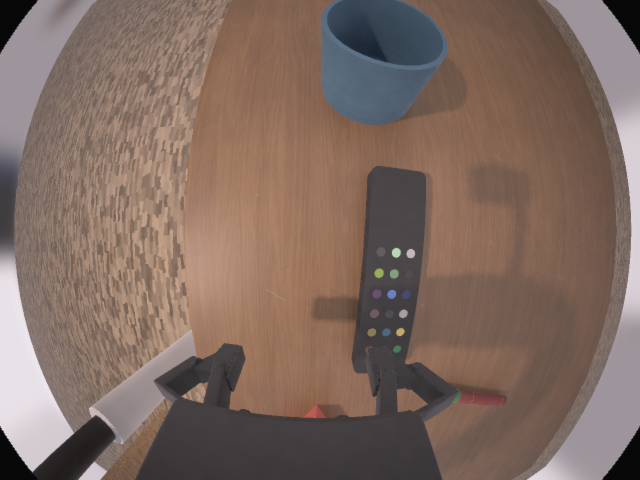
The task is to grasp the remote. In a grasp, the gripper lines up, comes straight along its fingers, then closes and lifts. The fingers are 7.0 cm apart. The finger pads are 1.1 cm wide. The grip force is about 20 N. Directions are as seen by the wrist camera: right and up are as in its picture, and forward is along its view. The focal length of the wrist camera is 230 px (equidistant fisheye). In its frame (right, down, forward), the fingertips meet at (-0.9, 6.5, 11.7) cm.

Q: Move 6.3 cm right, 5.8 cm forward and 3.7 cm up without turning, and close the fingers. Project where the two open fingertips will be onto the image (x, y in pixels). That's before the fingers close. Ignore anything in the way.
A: (344, 276) and (427, 274)

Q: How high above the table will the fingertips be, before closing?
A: 0.9 cm

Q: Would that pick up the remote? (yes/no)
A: yes

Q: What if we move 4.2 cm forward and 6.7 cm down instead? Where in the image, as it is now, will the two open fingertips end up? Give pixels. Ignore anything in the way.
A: (267, 396) and (351, 398)

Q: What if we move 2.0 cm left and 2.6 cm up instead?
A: (209, 308) and (332, 314)

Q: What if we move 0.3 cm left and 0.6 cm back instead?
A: (235, 356) and (362, 360)

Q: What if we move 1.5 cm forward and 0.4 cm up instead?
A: (250, 336) and (362, 338)
